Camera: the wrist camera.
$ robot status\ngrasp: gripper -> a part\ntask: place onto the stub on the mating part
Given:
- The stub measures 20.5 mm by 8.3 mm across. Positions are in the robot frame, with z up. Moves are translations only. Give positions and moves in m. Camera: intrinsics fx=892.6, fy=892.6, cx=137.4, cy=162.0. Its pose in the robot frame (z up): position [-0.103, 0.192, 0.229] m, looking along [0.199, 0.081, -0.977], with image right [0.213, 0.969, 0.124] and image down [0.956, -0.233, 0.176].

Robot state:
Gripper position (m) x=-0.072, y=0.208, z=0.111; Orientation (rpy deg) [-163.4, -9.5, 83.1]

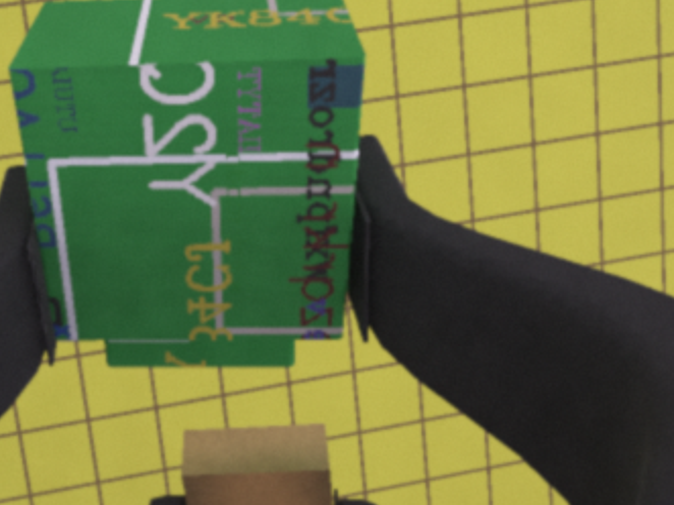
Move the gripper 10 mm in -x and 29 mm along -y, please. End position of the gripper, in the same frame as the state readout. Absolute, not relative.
x=-0.082, y=0.179, z=0.111
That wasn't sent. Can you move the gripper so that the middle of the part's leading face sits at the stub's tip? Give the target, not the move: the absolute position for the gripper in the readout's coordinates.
x=-0.054, y=0.212, z=0.111
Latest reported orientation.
[-163.4, -9.5, 83.1]
